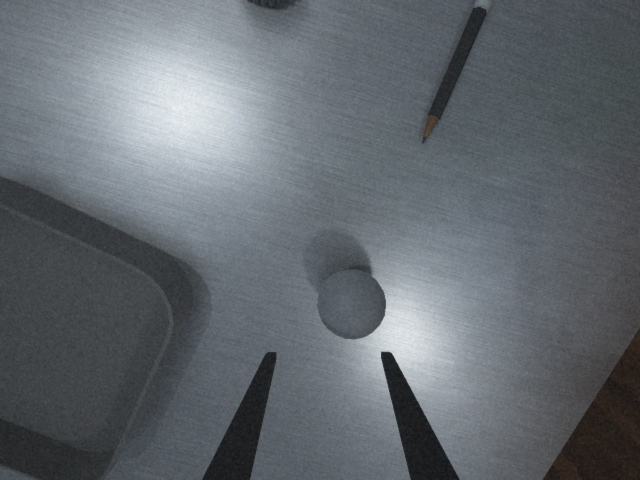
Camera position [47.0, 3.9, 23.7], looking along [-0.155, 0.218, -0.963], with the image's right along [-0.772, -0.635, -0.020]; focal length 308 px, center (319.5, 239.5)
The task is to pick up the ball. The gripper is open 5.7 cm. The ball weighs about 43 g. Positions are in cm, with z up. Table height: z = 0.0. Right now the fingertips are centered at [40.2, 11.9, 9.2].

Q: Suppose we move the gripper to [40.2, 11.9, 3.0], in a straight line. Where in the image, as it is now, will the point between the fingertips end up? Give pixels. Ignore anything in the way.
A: [327, 302]

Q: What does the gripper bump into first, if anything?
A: The ball

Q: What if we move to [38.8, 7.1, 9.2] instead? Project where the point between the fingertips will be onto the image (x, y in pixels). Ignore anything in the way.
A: [409, 309]

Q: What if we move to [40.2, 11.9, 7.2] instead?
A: [328, 334]

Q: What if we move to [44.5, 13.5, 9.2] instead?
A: [248, 329]

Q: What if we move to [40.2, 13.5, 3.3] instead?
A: [313, 320]
